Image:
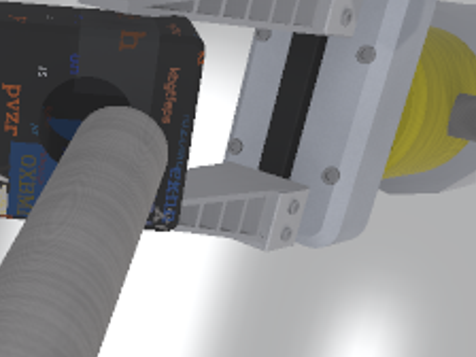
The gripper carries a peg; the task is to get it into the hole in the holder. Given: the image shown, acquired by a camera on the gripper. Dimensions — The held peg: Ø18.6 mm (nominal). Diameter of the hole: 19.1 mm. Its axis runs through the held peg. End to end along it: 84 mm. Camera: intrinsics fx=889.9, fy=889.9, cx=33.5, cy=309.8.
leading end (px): [120, 151]
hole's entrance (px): [86, 125]
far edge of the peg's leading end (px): [123, 193]
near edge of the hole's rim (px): [82, 76]
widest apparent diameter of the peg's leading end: 95 px
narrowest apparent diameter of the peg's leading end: 86 px
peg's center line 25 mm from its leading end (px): [91, 214]
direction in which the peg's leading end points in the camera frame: [0.27, -0.57, 0.77]
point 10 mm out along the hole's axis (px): [86, 140]
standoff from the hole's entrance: 5 mm
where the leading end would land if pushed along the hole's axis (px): [119, 143]
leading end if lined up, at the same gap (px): [86, 132]

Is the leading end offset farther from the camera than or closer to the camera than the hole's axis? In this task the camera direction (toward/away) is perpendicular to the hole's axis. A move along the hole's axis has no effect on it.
farther

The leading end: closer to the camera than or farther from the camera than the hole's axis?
farther

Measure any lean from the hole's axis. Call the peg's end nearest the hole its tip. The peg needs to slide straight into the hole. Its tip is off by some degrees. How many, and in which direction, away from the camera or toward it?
8 degrees, toward the camera.

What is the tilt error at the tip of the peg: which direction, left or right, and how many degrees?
Right, 14°

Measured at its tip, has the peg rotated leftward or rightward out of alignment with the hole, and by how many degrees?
Rightward, 14°

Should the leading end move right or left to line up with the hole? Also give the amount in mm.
6 mm left

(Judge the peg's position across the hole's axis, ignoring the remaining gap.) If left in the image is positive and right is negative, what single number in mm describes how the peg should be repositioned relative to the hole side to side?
+6 mm
